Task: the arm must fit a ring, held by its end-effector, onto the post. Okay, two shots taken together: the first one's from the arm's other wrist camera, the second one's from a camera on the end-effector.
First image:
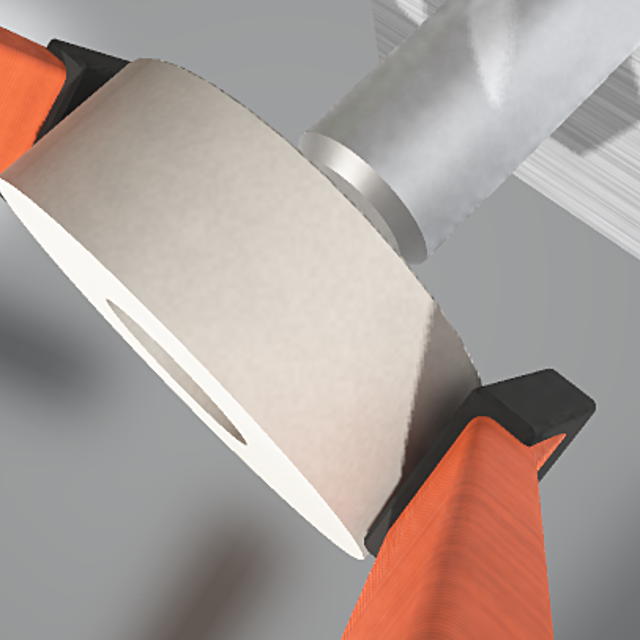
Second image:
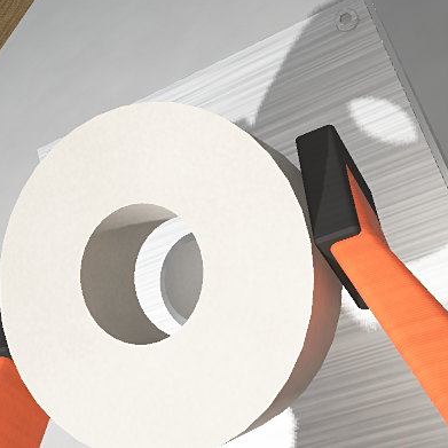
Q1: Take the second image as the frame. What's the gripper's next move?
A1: It's lined up and straight, so push it straight on.
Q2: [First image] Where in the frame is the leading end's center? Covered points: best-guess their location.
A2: [297, 255]
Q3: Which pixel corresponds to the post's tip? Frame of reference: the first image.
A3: [348, 212]
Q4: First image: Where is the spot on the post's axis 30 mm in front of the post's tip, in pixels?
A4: [147, 407]
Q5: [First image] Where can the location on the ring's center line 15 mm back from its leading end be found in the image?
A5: [197, 352]
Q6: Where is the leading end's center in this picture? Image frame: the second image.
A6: [188, 275]
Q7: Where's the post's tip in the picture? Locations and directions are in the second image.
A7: [201, 280]
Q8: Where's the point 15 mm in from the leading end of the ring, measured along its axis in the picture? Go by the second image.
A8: [148, 273]
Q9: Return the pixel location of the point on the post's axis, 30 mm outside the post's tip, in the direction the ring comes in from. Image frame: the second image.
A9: [121, 275]
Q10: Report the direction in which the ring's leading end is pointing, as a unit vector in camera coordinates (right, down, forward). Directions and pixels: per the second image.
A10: [0.45, 0.20, 0.87]
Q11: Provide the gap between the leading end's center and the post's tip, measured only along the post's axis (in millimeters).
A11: 7.3 mm
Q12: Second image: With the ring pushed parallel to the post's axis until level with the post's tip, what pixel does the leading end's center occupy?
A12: [204, 277]
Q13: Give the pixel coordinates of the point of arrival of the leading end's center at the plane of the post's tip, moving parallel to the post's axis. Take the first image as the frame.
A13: [344, 211]
